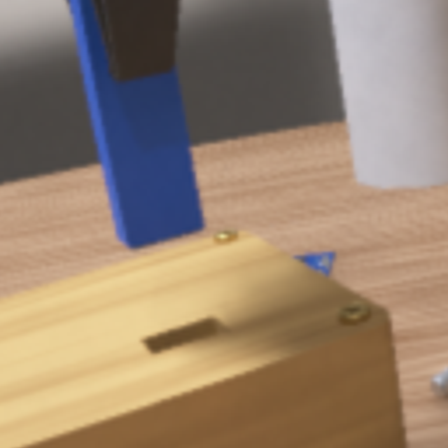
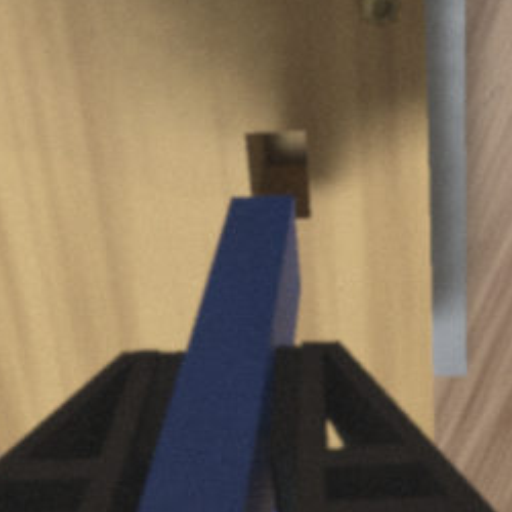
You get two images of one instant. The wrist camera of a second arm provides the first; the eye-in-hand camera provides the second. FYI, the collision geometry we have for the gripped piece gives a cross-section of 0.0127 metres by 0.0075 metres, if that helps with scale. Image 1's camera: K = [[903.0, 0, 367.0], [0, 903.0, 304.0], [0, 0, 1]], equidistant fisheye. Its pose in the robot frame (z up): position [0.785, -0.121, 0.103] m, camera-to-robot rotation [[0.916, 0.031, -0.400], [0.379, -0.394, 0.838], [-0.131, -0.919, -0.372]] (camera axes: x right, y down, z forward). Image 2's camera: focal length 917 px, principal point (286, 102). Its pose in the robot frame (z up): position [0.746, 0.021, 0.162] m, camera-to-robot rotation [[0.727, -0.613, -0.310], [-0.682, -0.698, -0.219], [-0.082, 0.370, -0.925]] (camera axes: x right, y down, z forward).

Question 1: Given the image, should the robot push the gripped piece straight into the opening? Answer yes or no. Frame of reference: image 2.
Yes. It's lined up and straight, so guide it straight in.

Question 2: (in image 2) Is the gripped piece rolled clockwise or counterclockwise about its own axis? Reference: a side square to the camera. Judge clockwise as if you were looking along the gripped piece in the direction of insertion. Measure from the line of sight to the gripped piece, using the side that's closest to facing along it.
counterclockwise
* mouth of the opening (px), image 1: (184, 334)
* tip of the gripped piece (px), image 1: (161, 237)
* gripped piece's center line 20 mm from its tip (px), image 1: (137, 113)
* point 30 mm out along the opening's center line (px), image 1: (146, 156)
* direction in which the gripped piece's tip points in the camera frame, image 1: [0.13, 0.92, 0.37]
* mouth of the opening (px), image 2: (278, 176)
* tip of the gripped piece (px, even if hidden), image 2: (267, 239)
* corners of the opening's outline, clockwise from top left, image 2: (244, 132), (305, 130), (311, 218), (253, 220)
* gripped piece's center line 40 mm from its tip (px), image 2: (217, 489)
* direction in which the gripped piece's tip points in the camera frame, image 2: [0.08, -0.37, 0.93]
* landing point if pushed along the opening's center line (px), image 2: (280, 177)
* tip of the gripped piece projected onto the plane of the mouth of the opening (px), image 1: (183, 335)

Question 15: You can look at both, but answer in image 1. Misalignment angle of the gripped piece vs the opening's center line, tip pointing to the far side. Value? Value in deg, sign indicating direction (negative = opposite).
0
